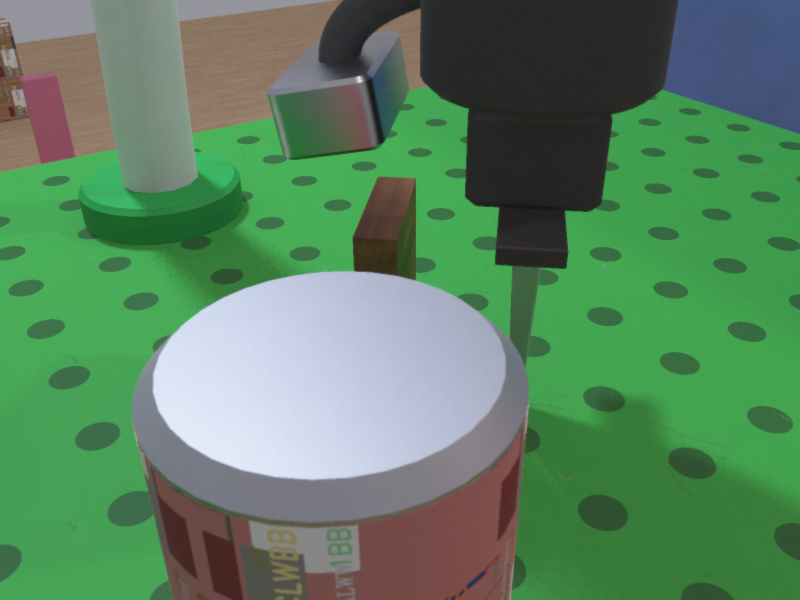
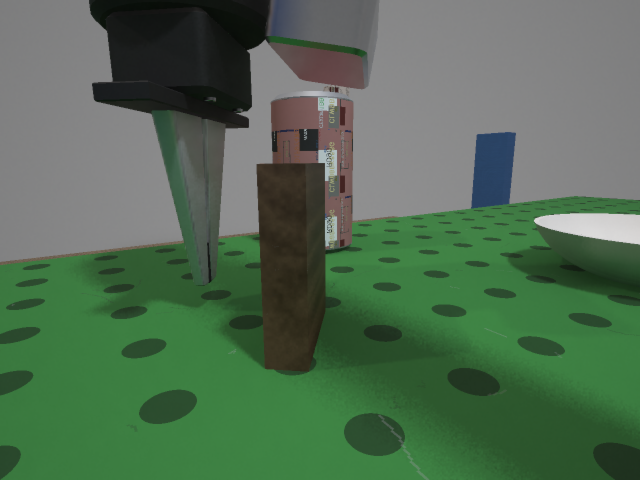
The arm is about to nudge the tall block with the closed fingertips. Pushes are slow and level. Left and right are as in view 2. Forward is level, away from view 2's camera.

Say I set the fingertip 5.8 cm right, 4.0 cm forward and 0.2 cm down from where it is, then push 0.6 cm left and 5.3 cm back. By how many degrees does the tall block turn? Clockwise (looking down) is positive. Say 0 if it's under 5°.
0
